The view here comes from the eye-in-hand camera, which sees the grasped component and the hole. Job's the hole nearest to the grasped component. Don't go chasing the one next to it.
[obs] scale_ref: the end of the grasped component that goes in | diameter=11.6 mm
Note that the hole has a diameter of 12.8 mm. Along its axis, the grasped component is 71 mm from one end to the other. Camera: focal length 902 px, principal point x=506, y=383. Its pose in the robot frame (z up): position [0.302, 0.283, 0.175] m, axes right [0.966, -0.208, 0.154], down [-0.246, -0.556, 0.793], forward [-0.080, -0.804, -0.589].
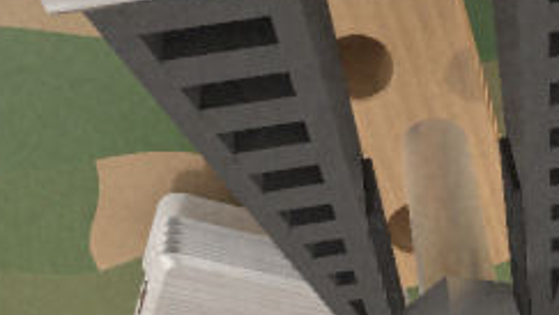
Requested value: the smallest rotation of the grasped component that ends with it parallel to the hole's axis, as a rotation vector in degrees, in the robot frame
[1, 0, 0]

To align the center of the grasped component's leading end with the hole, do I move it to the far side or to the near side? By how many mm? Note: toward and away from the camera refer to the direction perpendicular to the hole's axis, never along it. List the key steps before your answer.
Tip at x=434, y=146, hole at x=357, y=69
Gap along the axis ≈ 14.4 mm
Pushed straight in, it lands at x=426, y=95
Its miss has a component of 33.8 px to the far side
Scale that way ≈ 4.87 px/mm
Offset = 33.8 / 4.87 = 6.9 mm
So: near side, 6.9 mm

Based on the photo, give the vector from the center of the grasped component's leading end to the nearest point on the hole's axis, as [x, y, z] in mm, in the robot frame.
[-10.0, 9.1, 0.0]

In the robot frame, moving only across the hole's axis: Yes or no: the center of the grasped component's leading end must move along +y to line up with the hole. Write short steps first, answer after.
Move right ≈ -11.6 mm, along [0.98, -0.20, 0.00]
Move to the far side ≈ -6.9 mm, along [-0.20, -0.98, 0.00]
y: -11.6 × -0.2 + -6.9 × -0.98 = 9.1 mm
So: yes

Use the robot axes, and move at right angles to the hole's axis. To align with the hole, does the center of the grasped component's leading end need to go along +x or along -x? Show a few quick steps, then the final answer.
Move right ≈ -11.6 mm, along [0.98, -0.20, 0.00]
Move to the far side ≈ -6.9 mm, along [-0.20, -0.98, 0.00]
x: -11.6 × 0.98 + -6.9 × -0.2 = -10.0 mm
So: -x

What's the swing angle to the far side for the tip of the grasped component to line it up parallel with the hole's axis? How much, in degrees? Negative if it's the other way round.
-1
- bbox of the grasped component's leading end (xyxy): [401, 117, 468, 173]
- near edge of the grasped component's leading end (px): x=432, y=118
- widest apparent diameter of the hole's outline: 74 px
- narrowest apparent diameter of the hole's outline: 64 px
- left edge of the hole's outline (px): x=320, y=72
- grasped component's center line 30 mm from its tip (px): x=455, y=268
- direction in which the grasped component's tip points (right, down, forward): [-0.15, -0.78, 0.61]
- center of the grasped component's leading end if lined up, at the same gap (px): x=362, y=120
